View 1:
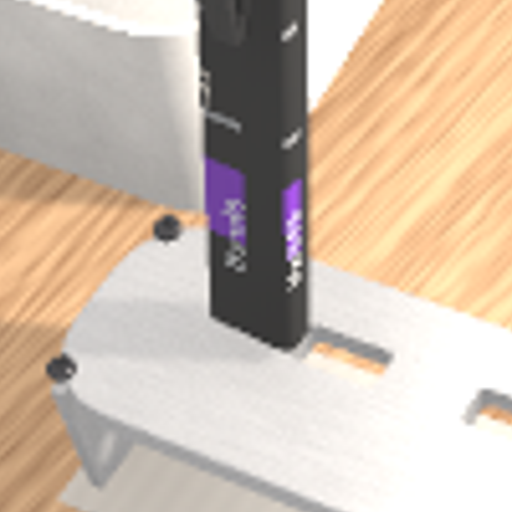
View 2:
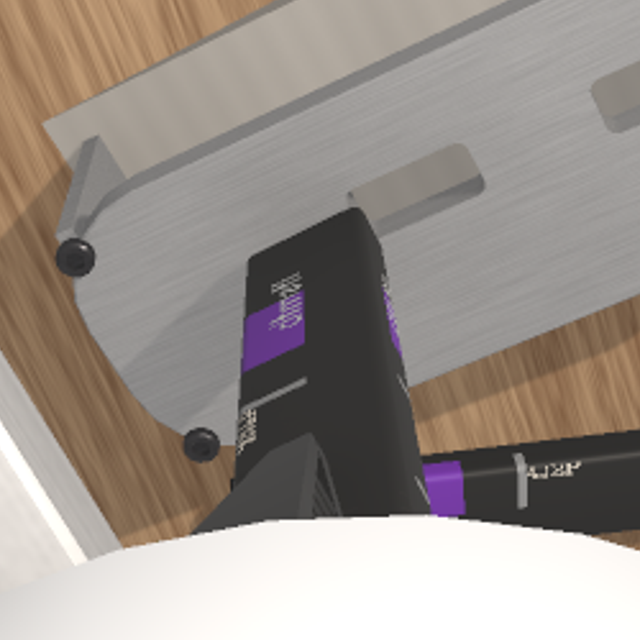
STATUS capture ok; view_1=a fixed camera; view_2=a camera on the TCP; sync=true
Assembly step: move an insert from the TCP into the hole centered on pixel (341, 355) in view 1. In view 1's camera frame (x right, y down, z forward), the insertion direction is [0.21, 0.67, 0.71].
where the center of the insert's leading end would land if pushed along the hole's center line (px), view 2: (314, 245)
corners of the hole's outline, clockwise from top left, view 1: (311, 322), (396, 353), (372, 389), (287, 357)
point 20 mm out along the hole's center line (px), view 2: (422, 260)
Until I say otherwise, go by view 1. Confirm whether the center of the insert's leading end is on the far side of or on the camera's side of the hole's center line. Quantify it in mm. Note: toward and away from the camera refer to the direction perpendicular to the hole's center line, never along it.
11.1 mm to the far side
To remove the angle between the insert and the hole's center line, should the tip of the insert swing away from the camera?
yes
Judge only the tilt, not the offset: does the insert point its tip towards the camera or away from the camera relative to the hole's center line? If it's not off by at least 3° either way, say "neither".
neither
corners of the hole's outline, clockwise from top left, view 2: (342, 193), (463, 139), (489, 190), (369, 242)
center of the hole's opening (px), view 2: (415, 191)
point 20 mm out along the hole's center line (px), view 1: (322, 290)
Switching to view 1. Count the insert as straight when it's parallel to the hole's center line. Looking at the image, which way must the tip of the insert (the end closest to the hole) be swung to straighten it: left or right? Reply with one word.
right
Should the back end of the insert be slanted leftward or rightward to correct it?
It should be slanted leftward.
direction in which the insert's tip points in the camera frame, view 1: [0.03, 0.74, 0.68]
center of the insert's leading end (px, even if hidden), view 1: (260, 322)
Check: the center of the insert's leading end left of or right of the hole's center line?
left
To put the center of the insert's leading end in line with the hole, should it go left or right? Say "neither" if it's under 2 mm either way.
right
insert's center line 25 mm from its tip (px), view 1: (258, 231)
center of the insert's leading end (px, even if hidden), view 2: (314, 256)
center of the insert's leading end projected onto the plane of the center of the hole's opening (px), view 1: (264, 332)
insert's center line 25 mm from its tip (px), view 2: (318, 317)
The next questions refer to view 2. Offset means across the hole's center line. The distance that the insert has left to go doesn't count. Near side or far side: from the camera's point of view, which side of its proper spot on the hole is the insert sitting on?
Far side
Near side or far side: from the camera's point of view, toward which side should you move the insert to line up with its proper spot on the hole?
Near side
